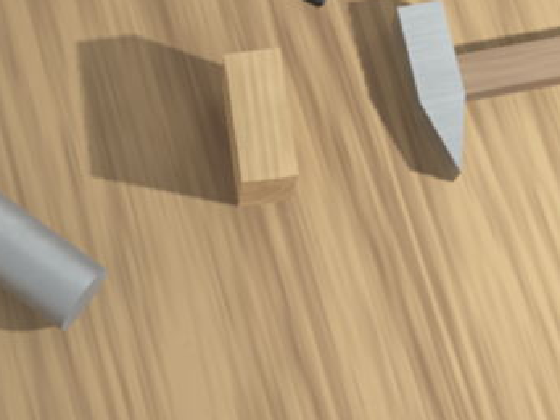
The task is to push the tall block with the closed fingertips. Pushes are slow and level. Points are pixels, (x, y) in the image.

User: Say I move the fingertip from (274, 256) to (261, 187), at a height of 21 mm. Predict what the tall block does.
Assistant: It slides along with almost no turn.
